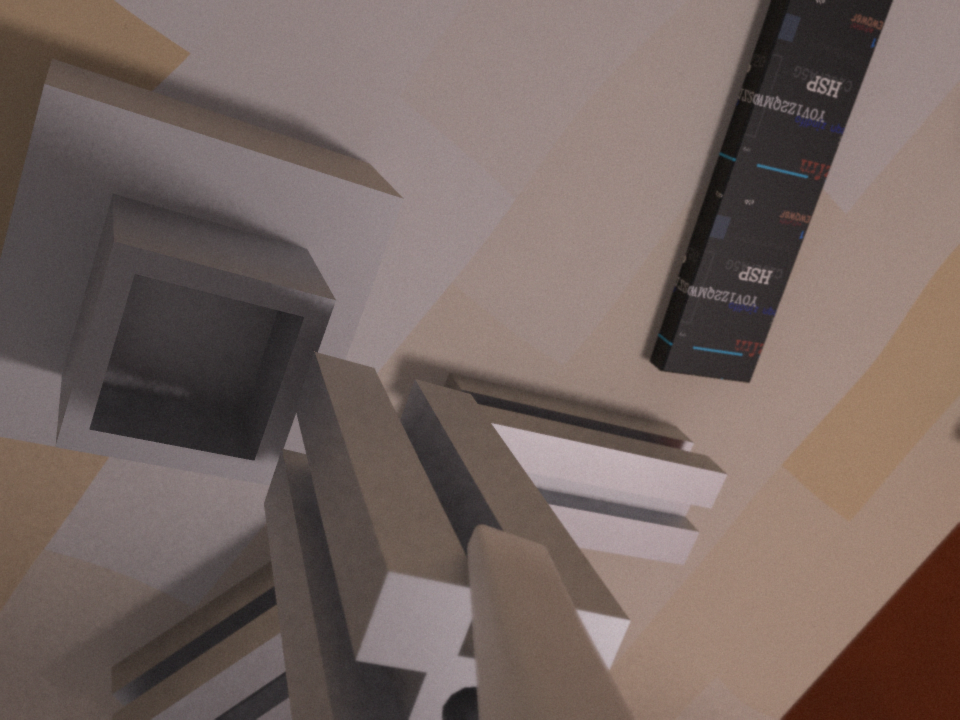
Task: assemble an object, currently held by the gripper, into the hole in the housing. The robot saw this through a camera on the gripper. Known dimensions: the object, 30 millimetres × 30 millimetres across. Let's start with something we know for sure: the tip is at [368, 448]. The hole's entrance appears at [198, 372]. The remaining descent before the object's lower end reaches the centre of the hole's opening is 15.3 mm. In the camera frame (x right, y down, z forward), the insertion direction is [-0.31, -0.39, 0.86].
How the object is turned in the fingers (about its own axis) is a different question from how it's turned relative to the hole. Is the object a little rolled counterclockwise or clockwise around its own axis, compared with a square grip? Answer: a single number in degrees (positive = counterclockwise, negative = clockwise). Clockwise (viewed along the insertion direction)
1
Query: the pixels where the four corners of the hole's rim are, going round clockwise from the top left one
[134, 273], [304, 317], [254, 460], [89, 429]
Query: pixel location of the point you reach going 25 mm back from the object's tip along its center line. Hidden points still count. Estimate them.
[391, 509]
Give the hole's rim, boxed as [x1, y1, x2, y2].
[89, 273, 304, 460]
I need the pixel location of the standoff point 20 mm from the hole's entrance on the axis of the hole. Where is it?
[207, 421]
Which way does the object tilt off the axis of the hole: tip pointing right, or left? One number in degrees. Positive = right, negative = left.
3
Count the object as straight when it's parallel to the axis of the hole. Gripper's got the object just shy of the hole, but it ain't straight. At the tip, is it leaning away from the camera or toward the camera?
Away
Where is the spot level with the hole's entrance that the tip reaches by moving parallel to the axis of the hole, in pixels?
[350, 411]
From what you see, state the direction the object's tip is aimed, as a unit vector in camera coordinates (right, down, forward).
[-0.25, -0.31, 0.92]
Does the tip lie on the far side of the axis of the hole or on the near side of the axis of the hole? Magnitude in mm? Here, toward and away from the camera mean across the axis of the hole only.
18 mm to the far side
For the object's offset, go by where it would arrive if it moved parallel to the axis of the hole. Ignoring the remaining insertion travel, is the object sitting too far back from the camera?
Yes.
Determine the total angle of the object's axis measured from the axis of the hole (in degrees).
7
